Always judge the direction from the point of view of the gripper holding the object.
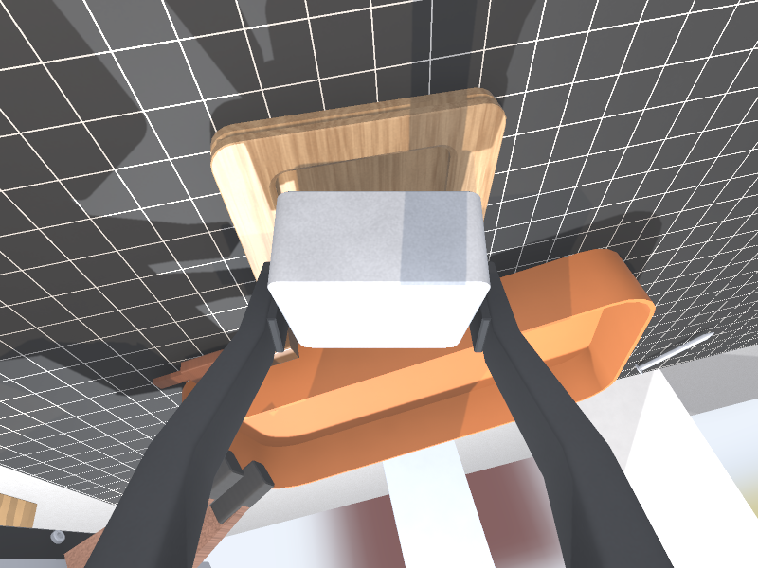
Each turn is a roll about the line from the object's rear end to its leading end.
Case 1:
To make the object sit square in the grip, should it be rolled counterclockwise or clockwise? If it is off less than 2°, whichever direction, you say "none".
none
